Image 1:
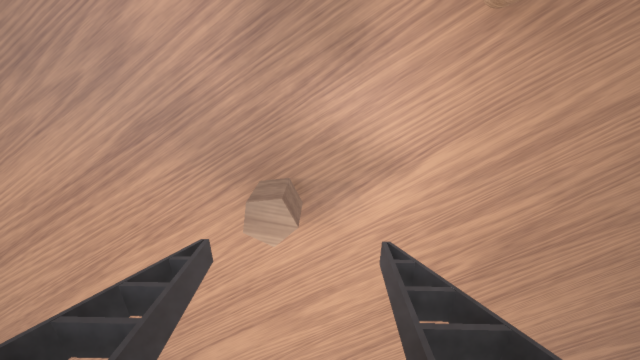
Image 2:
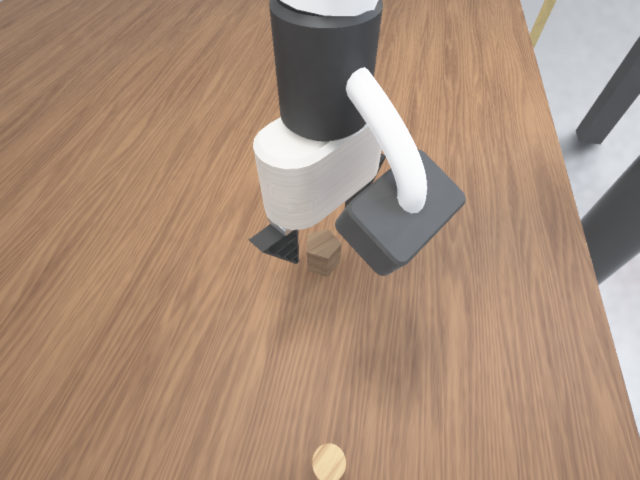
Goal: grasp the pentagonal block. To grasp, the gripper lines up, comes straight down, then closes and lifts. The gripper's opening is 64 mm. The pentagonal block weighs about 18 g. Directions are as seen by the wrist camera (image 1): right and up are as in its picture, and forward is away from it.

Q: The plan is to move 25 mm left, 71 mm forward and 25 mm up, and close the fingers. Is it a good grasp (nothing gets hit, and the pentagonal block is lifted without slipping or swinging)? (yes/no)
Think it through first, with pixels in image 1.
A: Open fingertips: (220, 182) and (316, 183)
Their height above the table: 18 mm
Way in: clear.
The fingers overlap it by 17 mm from their tips.
They only catch its edge, so the first finger pushes it aside.
Answer: no

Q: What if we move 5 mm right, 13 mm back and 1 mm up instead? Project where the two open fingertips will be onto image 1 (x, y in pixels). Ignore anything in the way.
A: (208, 257) and (403, 260)

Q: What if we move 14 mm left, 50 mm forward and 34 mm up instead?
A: (225, 168) and (335, 169)

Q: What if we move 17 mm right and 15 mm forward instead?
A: (264, 240) and (410, 242)

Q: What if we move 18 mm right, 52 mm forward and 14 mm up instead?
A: (280, 202) and (389, 203)
